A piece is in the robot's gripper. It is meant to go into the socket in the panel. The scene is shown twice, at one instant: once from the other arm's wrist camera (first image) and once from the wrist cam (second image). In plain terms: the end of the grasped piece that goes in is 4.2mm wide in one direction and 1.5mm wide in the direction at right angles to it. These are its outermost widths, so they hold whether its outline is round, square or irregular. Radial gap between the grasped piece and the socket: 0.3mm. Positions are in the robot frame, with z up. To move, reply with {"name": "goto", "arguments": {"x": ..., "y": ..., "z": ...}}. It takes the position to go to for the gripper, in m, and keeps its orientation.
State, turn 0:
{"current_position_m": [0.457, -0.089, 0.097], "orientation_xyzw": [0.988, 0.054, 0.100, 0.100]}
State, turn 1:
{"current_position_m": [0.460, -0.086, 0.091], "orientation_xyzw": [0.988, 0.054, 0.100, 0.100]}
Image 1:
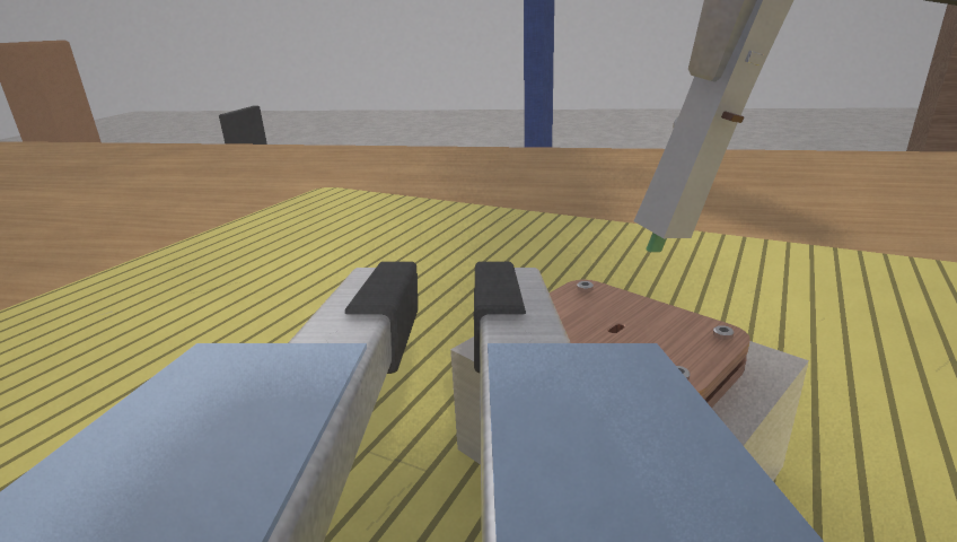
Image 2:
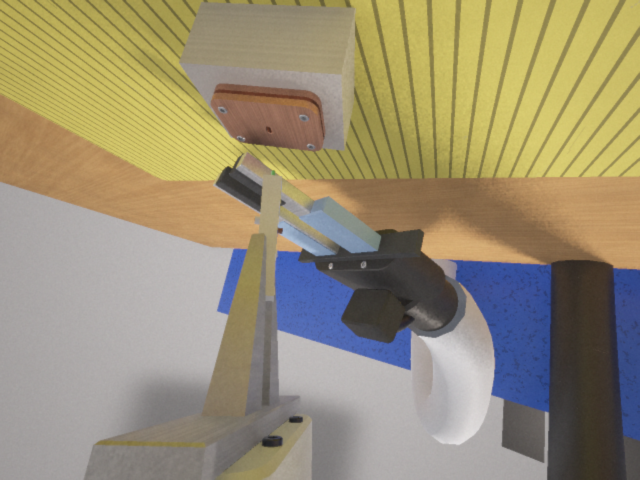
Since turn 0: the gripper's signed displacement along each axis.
[0.003, 0.003, -0.006]

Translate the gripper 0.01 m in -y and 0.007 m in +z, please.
{"name": "goto", "arguments": {"x": 0.460, "y": -0.096, "z": 0.098}}

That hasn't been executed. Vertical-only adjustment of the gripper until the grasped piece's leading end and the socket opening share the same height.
{"name": "goto", "arguments": {"x": 0.460, "y": -0.086, "z": 0.070}}
